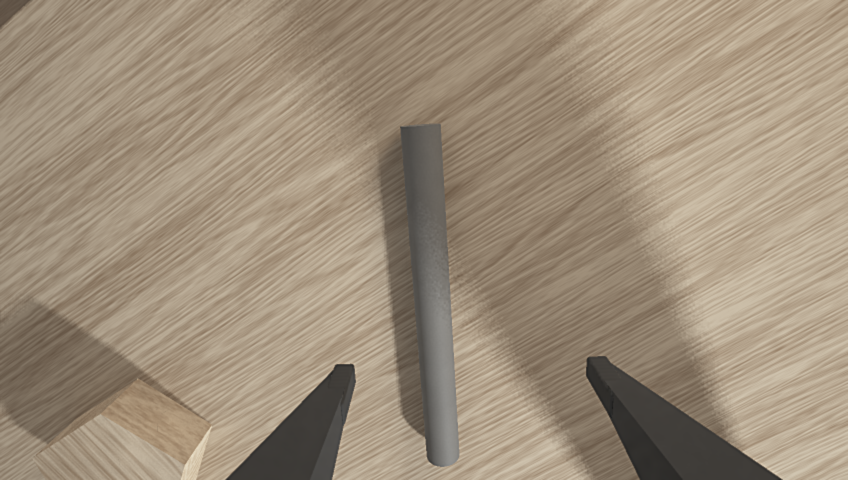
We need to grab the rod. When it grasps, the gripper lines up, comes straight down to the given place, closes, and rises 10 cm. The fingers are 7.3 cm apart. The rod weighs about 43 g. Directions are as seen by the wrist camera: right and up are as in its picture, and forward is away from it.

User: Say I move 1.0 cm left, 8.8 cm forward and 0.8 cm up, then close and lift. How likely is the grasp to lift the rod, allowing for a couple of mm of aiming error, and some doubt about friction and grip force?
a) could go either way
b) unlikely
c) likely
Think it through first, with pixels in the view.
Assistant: Open fingertips: (361, 308) and (505, 304)
Their height above the table: 0.9 cm
Way in: clear.
The fingers overlap it by 0.9 cm from their tips.
Width at the pads: 1.7 cm
Once gripped, the pads press on it about 5° from head-on.
Weight: about 43 g
Center of mass: (432, 307), 0.1 cm horizontally from the middle of where it's gripped
The pads can hold that.
Answer: c
